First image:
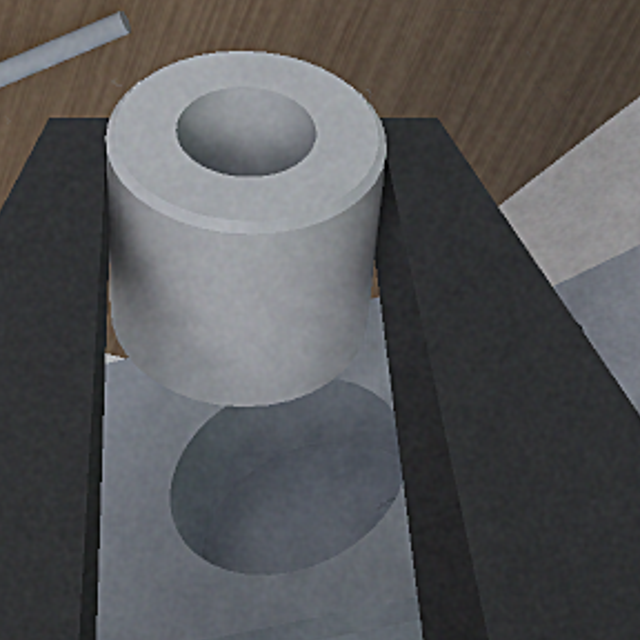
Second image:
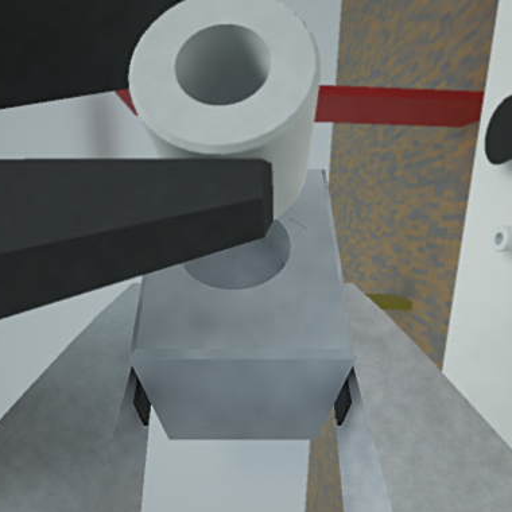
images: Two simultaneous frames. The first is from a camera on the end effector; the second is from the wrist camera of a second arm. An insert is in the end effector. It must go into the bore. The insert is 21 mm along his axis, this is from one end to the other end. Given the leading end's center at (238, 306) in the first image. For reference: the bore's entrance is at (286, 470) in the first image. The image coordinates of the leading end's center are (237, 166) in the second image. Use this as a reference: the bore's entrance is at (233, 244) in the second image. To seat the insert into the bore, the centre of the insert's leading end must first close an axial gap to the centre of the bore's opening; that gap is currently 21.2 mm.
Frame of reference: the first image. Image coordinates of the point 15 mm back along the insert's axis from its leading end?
(243, 185)
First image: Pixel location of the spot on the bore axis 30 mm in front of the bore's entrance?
(188, 248)
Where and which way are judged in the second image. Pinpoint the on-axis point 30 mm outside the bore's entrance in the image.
(230, 110)
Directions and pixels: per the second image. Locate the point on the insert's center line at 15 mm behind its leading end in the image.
(227, 101)
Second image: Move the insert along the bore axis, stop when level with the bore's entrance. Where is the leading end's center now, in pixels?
(238, 250)
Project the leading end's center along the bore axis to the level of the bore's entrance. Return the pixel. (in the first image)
(304, 458)
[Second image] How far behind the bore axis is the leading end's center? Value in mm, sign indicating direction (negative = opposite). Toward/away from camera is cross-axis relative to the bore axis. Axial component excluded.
-1.9
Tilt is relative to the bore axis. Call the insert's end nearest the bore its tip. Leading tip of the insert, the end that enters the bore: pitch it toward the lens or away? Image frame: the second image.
Toward the lens
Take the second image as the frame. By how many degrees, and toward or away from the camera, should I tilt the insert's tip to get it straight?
19.4 degrees, toward the camera.
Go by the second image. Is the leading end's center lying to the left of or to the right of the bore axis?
Right
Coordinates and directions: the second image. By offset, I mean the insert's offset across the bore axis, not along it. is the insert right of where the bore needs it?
yes
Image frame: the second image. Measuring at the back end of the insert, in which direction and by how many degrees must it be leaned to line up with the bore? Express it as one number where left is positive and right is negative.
-4.5°
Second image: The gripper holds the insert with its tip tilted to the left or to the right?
The tip is tilted to the right.
